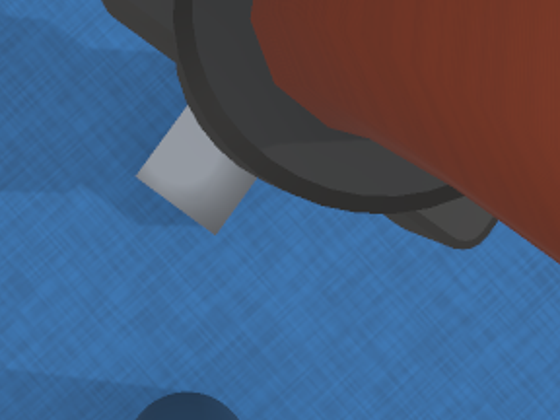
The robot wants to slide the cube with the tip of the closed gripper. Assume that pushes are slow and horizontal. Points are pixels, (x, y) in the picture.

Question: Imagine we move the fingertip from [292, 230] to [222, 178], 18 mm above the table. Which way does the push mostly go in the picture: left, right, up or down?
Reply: left

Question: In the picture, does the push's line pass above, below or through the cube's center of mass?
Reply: Through it

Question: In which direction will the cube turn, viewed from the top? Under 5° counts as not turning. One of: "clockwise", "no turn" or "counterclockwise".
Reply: no turn
